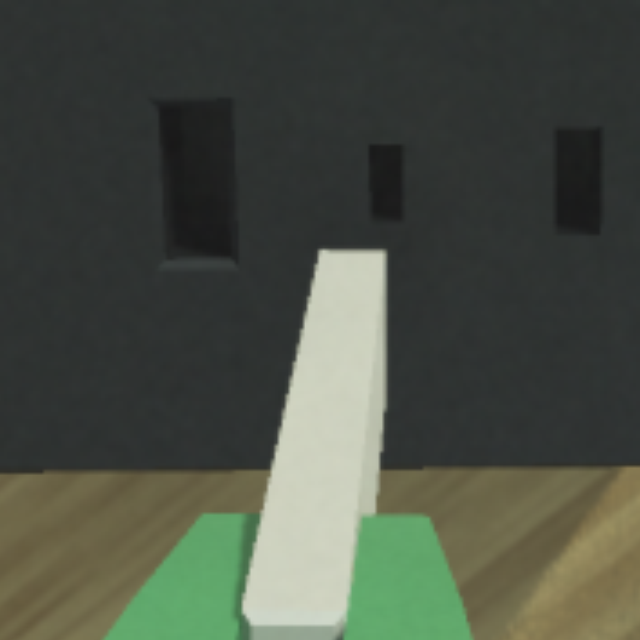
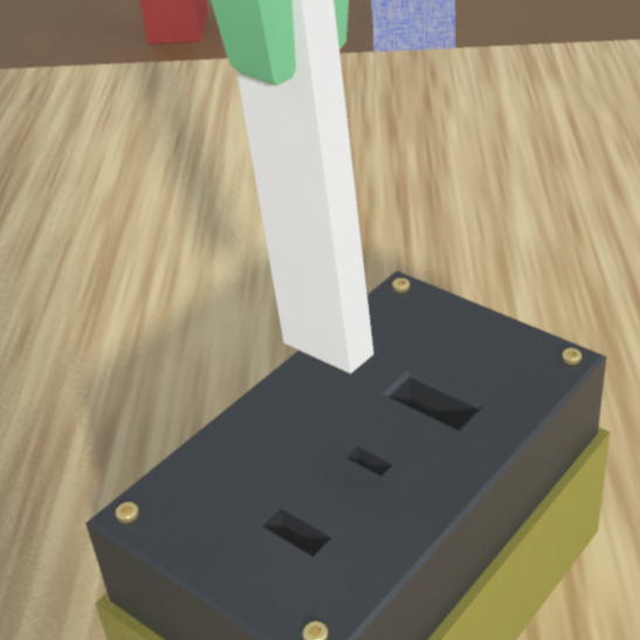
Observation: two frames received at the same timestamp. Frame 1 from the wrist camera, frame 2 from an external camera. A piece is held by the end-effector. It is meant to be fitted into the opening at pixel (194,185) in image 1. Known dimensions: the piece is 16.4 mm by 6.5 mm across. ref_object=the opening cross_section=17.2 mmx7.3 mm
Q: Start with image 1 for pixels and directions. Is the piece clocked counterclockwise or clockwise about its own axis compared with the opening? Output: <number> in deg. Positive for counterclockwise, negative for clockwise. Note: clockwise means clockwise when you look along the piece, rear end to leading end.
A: -1
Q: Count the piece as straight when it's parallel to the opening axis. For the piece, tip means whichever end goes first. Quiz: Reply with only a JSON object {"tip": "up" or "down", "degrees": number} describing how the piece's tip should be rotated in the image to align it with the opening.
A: {"tip": "down", "degrees": 3}
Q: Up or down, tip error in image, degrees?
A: Up 3°
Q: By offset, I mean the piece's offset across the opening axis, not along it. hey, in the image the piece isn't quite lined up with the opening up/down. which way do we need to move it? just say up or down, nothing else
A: up
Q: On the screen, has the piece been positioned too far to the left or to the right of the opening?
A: It has been positioned too far to the right.
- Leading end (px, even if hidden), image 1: (353, 326)
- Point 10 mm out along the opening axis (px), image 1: (182, 204)
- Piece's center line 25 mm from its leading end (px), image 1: (340, 415)
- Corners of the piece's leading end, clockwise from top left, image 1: (327, 255), (378, 255), (378, 395), (328, 394)
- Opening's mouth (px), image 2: (432, 399)
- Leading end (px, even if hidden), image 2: (328, 351)
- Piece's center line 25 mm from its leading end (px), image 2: (312, 237)
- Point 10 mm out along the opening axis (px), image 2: (432, 361)
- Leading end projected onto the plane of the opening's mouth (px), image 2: (335, 430)
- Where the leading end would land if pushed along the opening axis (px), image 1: (362, 276)
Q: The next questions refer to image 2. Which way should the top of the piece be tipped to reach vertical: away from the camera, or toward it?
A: toward
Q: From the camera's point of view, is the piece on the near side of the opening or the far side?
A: The near side.
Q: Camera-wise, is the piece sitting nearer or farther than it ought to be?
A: nearer
